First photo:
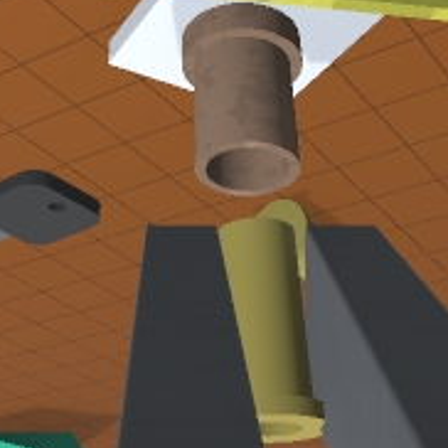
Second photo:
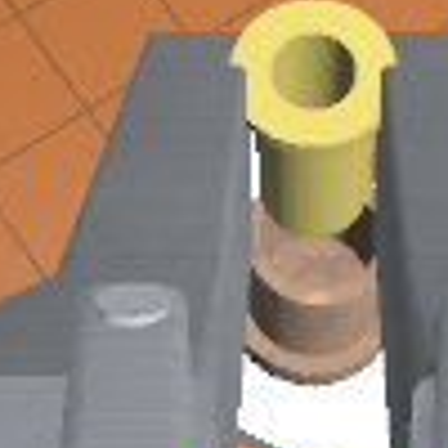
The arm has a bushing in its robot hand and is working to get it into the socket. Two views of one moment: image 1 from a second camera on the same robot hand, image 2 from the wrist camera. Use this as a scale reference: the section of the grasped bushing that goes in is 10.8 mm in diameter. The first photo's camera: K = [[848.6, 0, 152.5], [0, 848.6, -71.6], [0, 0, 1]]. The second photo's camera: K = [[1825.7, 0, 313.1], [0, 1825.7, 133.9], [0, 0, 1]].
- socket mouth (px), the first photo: (247, 169)
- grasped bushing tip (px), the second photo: (313, 187)
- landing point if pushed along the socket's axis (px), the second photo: (310, 218)
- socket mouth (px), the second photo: (319, 233)
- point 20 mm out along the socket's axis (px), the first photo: (254, 309)
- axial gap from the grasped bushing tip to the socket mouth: 8.9 mm
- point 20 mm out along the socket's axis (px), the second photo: (326, 160)
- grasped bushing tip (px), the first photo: (255, 233)
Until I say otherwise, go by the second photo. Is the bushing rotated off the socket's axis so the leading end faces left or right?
right
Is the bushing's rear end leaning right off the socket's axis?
no
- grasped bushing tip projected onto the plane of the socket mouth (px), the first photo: (252, 176)
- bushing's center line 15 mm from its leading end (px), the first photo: (265, 348)
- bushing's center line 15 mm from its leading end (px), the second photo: (313, 118)
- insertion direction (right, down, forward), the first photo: [0.03, -0.70, 0.71]
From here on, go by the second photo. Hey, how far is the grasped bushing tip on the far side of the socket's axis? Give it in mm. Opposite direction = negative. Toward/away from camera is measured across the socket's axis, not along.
1.6
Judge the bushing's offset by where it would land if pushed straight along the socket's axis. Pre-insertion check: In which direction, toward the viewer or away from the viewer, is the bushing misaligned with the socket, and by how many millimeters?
Away from the viewer, 1.6 mm
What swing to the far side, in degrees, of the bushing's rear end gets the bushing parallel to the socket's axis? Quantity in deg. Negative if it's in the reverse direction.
-3
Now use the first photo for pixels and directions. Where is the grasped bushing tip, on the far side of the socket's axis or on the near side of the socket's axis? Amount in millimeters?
far side, 1.8 mm
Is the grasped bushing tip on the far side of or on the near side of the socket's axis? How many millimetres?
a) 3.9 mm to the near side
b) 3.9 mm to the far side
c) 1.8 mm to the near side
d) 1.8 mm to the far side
d
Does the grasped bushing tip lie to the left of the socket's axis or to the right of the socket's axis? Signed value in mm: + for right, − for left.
0.7
